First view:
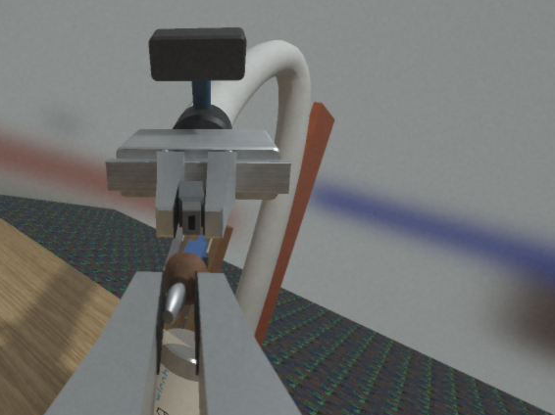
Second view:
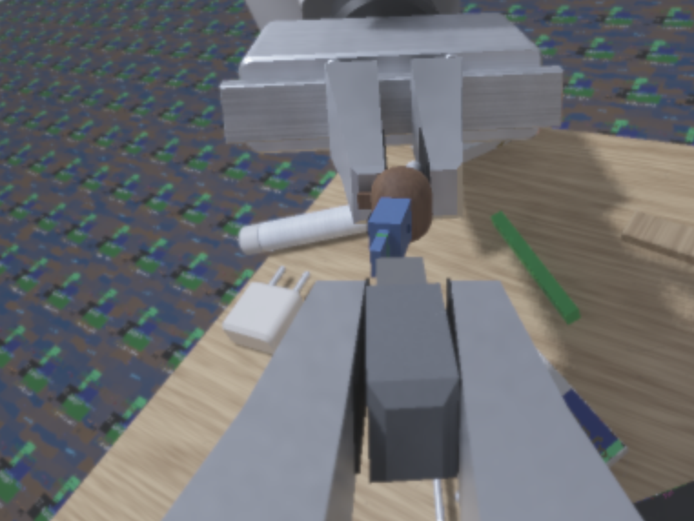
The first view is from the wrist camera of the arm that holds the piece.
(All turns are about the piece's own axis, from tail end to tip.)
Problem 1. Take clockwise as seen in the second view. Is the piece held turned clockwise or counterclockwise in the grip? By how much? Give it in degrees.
0°
